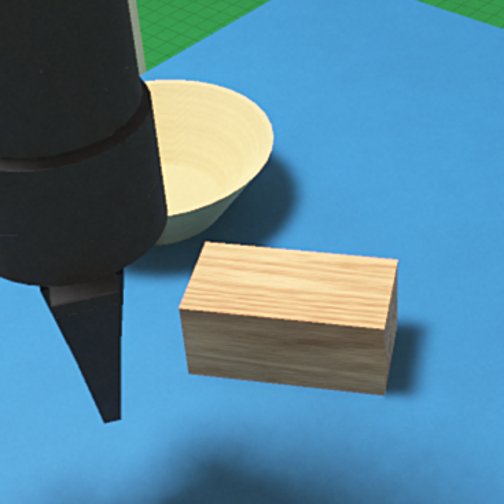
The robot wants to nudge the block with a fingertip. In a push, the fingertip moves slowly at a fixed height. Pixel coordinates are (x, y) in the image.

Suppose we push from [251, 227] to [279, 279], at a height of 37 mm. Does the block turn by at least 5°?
Yes.
